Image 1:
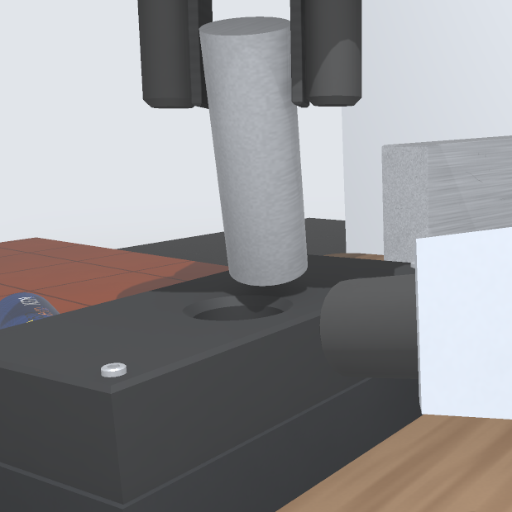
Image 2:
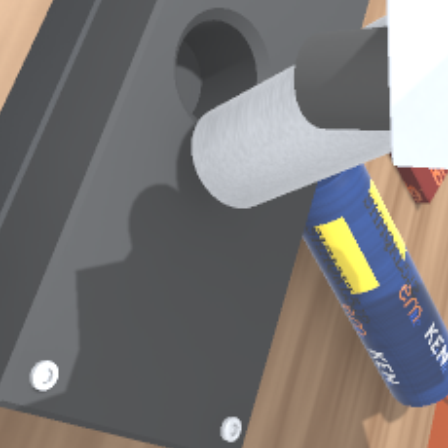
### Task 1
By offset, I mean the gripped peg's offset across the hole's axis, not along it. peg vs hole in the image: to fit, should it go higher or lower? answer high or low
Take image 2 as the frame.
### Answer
high
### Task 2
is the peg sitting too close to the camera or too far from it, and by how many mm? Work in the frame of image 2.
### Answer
too close to the camera, 4.4 mm
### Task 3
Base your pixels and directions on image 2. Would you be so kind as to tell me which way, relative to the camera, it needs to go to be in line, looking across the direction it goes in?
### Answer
Away from the camera
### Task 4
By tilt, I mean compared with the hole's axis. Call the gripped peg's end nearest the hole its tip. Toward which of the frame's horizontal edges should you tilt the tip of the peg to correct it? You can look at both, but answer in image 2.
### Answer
Toward the top edge
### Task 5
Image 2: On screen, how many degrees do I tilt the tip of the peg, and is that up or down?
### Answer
17°, up
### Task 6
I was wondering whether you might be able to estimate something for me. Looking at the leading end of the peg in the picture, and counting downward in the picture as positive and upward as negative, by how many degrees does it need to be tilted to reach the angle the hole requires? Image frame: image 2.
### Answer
-17°
